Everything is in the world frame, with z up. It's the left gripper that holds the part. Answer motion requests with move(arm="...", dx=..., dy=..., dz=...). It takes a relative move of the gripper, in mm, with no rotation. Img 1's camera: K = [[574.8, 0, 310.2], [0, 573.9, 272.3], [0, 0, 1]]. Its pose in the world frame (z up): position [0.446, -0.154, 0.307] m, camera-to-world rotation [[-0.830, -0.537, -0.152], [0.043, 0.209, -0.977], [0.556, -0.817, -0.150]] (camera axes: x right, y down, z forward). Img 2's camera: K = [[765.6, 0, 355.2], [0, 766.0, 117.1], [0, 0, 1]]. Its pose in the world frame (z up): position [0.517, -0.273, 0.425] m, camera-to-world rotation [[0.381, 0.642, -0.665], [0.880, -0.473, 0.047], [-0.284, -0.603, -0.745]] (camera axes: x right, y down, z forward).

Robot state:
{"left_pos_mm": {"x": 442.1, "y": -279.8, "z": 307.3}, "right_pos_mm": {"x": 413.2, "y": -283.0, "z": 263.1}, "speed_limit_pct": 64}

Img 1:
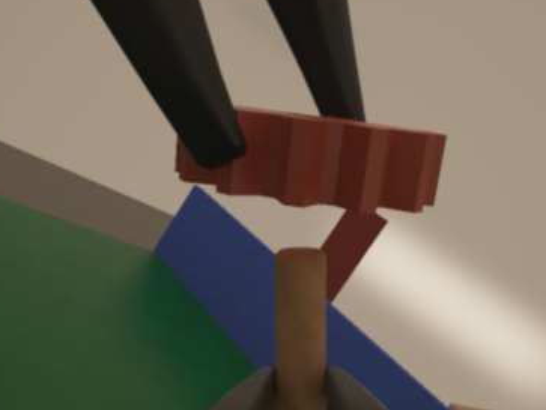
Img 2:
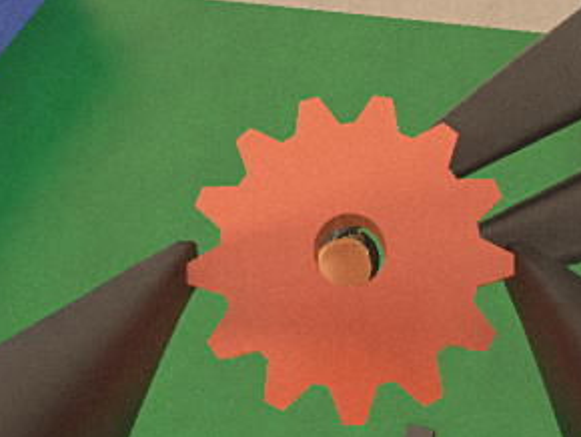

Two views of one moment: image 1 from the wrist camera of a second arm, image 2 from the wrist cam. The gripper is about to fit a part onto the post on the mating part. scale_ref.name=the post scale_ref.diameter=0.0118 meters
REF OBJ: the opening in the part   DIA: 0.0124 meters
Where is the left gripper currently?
{"x": 442.1, "y": -279.8, "z": 307.3}
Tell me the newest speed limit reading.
64%
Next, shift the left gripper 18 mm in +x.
move(arm="left", dx=18.0, dy=0.0, dz=0.0)
